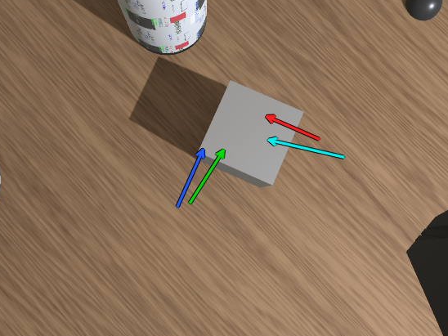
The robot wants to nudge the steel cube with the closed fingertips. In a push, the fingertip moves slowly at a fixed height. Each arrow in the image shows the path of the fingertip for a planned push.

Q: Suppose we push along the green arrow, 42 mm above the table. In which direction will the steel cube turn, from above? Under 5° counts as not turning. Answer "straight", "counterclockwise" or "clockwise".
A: clockwise
